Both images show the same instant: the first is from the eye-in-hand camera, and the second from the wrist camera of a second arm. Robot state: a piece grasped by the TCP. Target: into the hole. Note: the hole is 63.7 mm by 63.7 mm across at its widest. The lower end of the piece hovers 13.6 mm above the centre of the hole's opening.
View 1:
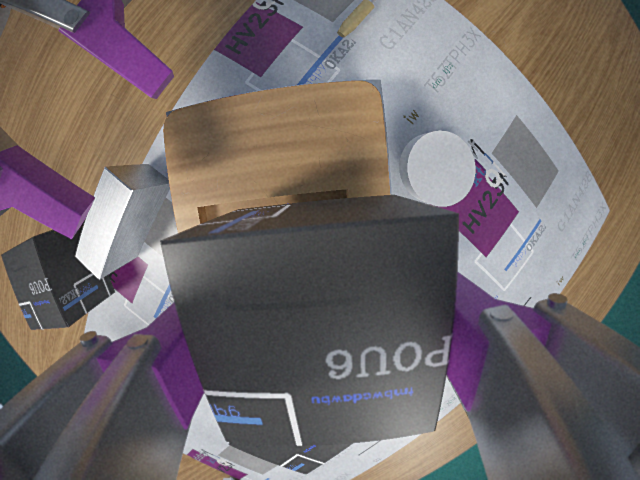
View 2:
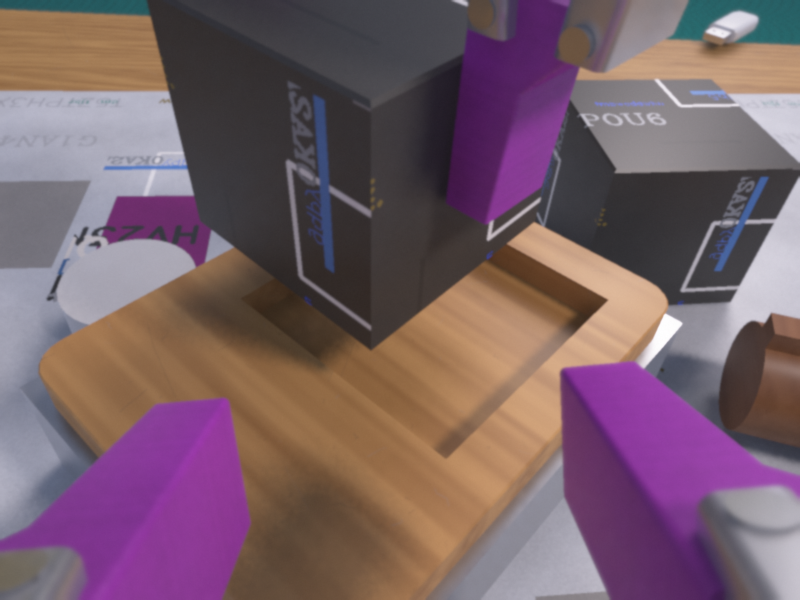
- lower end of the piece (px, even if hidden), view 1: (322, 276)
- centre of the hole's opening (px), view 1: (279, 271)
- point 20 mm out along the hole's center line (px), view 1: (272, 291)
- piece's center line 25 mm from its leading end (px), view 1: (321, 305)
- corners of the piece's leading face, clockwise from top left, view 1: (240, 210), (391, 196), (394, 332), (263, 341)
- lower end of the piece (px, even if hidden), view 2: (369, 223)
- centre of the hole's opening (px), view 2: (428, 299)
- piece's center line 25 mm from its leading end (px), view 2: (369, 132)
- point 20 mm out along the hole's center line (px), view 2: (435, 233)
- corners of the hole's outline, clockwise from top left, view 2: (240, 298), (416, 194), (608, 299), (446, 459)
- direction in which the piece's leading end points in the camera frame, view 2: [-0.03, 0.69, 0.72]
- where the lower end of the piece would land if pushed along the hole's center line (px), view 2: (368, 266)
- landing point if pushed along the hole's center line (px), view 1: (322, 264)

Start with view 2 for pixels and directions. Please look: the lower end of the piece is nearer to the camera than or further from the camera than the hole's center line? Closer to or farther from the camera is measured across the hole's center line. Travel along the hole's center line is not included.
further

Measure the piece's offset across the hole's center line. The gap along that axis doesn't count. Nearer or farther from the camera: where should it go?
nearer

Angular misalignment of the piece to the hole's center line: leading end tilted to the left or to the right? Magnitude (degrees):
1° right

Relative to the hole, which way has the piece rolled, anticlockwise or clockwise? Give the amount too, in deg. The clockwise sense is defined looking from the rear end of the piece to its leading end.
0°

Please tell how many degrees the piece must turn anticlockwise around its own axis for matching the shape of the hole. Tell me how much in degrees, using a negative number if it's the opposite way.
0

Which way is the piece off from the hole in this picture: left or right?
left

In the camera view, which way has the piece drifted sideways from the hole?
To the left

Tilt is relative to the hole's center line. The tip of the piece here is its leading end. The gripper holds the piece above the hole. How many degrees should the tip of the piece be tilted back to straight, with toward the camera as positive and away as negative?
+3°

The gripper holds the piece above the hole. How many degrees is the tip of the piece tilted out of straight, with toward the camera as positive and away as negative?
-3°

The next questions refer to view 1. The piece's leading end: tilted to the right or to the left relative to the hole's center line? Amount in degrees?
2° right
